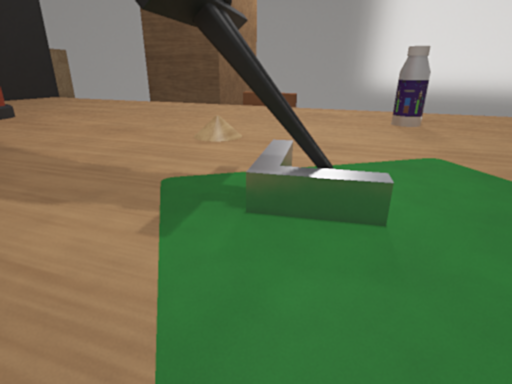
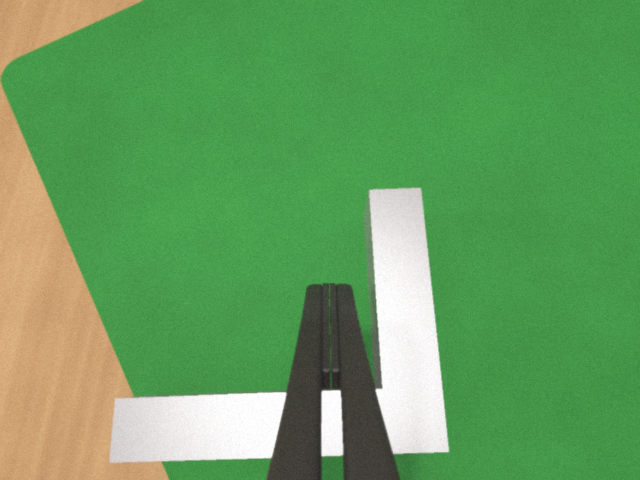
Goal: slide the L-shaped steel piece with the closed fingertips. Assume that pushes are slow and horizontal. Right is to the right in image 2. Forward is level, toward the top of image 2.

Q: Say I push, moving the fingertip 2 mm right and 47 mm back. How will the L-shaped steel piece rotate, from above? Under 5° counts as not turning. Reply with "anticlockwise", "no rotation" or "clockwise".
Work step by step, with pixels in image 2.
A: The push goes from [329, 290] to [336, 452].
In image 2, it goes mostly down.
The center of mass is at [330, 366].
The push's line passes through the center of mass.
Pushing down, through the center of mass, slides it with almost no turn.
Answer: no rotation

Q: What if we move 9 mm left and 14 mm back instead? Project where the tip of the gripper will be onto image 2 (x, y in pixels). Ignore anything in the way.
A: [300, 336]

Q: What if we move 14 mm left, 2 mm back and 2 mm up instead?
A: [284, 296]
